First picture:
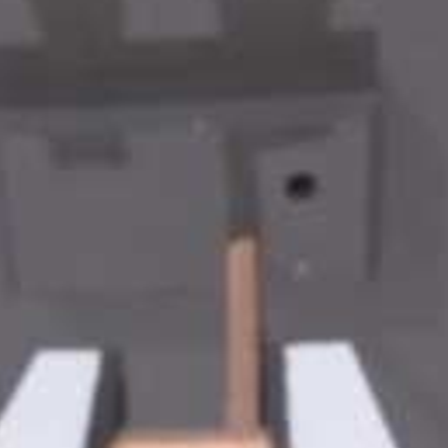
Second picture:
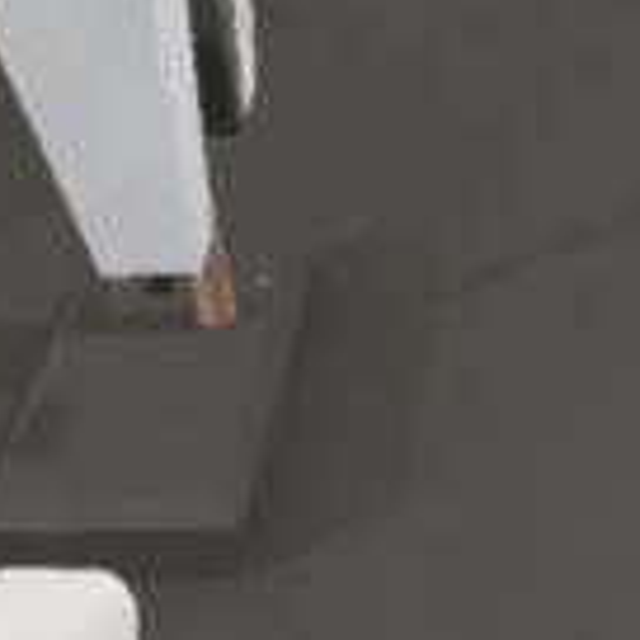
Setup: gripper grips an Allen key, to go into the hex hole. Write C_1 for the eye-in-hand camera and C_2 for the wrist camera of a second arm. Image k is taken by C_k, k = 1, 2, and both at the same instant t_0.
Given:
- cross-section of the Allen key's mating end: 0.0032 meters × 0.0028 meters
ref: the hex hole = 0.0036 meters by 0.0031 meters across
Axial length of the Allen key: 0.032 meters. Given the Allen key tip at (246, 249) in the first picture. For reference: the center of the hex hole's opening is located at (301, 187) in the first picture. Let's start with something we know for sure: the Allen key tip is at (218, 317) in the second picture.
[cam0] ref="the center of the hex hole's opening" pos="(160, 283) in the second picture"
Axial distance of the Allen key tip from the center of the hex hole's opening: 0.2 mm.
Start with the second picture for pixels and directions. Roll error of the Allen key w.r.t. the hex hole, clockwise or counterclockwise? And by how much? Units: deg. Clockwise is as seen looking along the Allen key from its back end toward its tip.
Can't tell exactly from this view: probably between 18 deg clockwise and 11 deg counterclockwise. A closer look or another angle would help.

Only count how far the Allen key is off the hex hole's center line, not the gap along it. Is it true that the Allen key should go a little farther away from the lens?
Yes

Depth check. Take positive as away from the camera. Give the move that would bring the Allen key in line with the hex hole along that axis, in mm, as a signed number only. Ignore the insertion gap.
+7.6

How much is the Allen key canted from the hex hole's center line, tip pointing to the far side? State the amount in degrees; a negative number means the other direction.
3

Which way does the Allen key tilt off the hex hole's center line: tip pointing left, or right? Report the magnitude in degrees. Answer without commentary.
Right, 1 deg
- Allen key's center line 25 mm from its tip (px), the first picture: (247, 404)
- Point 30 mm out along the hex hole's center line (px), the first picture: (342, 372)
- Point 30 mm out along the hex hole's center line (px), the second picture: (104, 9)
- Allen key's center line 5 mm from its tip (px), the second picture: (209, 276)
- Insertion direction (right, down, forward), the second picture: [0.04, 0.85, 0.53]
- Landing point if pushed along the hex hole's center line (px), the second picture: (219, 319)
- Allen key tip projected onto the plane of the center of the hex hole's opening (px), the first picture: (245, 248)
